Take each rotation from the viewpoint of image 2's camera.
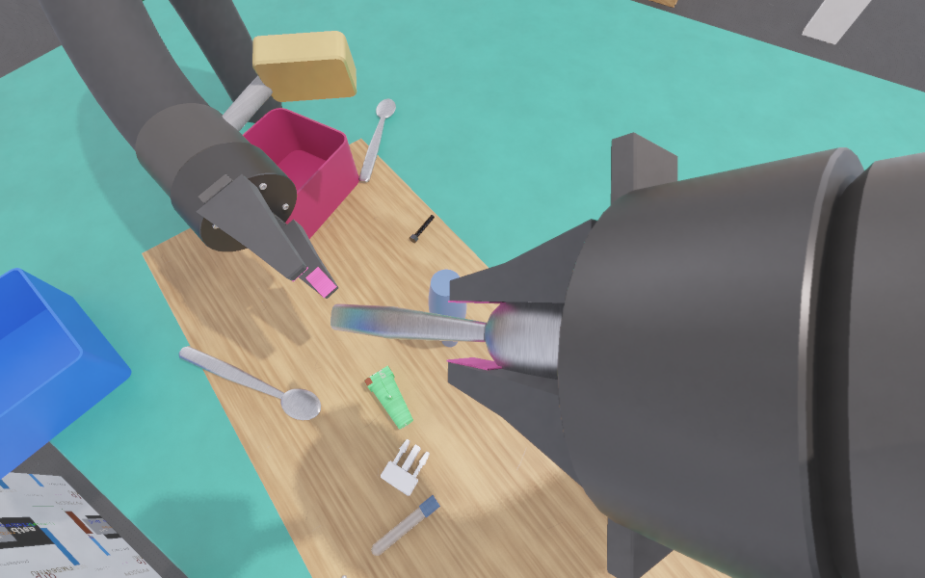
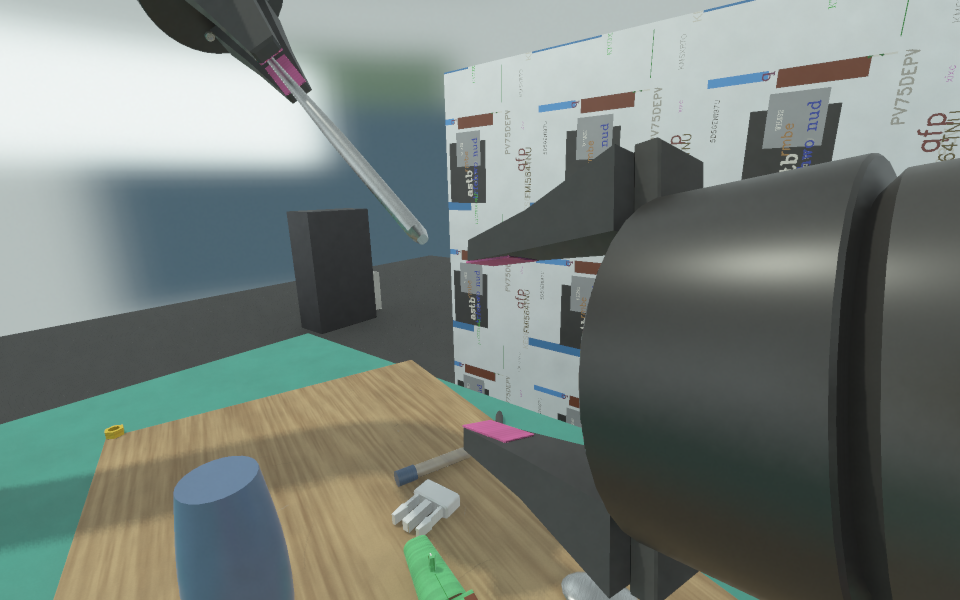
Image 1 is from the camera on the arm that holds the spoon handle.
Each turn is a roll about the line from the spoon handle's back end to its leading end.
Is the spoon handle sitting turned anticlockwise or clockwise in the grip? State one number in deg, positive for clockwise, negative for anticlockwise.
-4
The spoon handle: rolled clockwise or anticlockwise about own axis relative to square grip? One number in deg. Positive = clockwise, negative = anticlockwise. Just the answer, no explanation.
-4
